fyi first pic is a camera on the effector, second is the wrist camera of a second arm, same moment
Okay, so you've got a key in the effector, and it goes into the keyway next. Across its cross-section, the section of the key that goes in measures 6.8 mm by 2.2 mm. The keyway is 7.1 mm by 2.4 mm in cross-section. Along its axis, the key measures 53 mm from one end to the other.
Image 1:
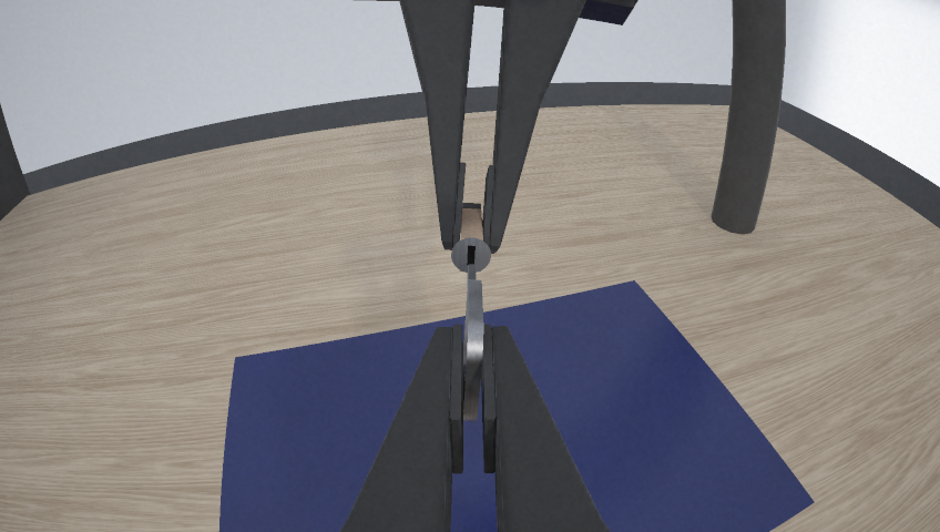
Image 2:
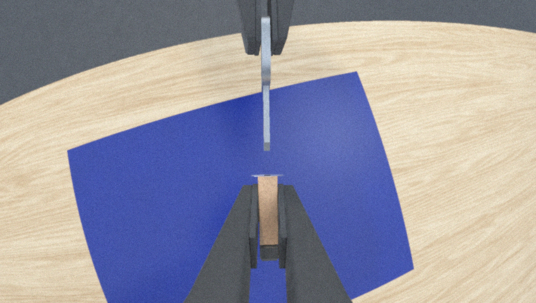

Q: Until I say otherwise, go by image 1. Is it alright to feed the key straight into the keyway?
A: Yes. It's lined up and straight, so slide it straight in.
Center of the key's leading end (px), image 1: [471, 269]
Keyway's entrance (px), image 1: [471, 255]
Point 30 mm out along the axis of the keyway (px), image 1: [471, 306]
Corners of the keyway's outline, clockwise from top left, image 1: [467, 245], [475, 245], [474, 265], [466, 265]
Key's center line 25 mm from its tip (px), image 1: [471, 316]
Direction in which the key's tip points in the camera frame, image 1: [0.00, -0.48, 0.88]
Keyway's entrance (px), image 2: [267, 175]
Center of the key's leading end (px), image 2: [266, 150]
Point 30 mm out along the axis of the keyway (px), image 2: [265, 99]
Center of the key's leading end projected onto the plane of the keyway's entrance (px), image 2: [267, 175]
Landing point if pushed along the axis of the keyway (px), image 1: [471, 255]
